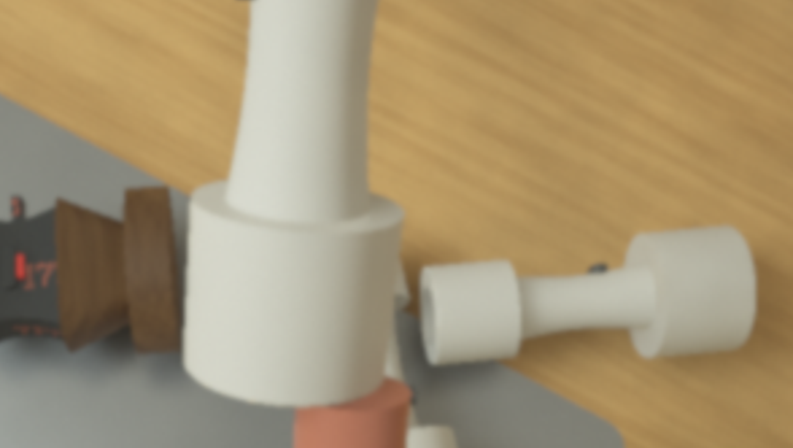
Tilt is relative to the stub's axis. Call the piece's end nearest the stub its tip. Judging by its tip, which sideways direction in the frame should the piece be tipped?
Right

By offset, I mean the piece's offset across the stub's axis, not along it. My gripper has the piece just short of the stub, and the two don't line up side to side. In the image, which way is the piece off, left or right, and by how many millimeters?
Left, 9 mm

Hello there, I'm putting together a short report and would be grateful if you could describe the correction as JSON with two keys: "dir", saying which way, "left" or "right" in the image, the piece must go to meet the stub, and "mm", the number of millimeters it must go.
{"dir": "right", "mm": 9}

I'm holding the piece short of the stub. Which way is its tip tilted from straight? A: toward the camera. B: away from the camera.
B

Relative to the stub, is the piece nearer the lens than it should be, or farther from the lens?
Farther
